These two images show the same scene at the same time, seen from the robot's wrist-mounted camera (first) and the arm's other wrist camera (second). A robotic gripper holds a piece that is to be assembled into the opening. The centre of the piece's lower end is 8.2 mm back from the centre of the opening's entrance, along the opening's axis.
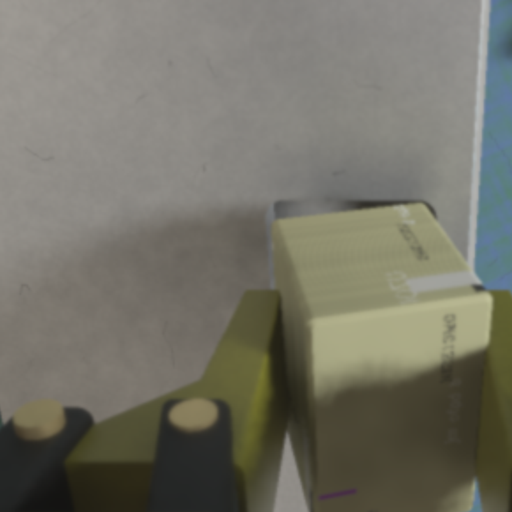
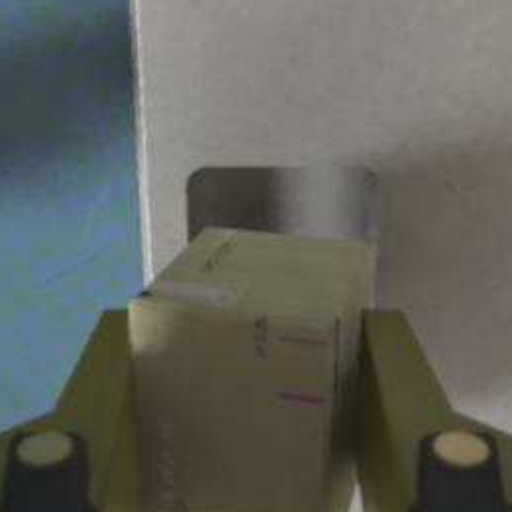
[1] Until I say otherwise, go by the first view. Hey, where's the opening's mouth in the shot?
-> (352, 312)
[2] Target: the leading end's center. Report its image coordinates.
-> (350, 315)
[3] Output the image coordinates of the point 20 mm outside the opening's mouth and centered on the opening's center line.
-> (348, 387)
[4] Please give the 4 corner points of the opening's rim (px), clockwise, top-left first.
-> (264, 200), (437, 200), (429, 411), (279, 411)
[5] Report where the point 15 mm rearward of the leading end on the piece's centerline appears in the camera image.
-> (377, 376)
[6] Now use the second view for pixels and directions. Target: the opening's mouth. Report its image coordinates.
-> (281, 301)
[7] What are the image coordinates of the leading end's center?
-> (283, 358)
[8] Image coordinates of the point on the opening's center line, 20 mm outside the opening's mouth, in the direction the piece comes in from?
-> (286, 375)
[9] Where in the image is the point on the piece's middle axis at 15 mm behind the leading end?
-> (253, 413)
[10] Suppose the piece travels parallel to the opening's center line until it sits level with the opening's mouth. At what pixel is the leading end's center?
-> (281, 329)
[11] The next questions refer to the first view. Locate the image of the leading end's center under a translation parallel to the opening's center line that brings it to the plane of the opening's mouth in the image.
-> (351, 288)
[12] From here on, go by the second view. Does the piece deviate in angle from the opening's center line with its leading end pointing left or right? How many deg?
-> 15° right
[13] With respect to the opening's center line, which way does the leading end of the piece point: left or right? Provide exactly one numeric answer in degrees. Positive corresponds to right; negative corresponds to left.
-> 15
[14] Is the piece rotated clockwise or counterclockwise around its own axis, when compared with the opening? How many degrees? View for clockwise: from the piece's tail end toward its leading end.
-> 0°
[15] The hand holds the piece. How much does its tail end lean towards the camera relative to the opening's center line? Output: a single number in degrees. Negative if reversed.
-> 4
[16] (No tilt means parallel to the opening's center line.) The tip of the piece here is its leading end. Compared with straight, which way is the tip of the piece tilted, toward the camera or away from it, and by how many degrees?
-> Away from the camera, 4°
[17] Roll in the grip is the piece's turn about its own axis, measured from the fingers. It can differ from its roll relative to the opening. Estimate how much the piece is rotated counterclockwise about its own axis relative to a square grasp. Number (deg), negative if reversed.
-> 0
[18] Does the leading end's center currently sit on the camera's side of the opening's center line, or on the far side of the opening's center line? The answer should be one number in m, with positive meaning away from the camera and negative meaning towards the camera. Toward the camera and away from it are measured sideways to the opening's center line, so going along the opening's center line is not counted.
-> 0.0044
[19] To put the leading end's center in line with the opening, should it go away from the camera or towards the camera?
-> towards
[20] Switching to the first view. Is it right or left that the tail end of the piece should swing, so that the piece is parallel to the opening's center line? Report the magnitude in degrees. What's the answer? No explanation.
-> 15° left
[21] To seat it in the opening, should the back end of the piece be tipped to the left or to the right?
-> left
